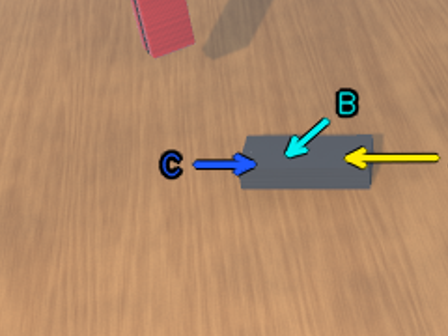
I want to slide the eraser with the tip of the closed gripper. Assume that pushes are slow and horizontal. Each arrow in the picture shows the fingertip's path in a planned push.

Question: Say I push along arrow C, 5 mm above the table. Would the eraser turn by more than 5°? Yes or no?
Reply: No
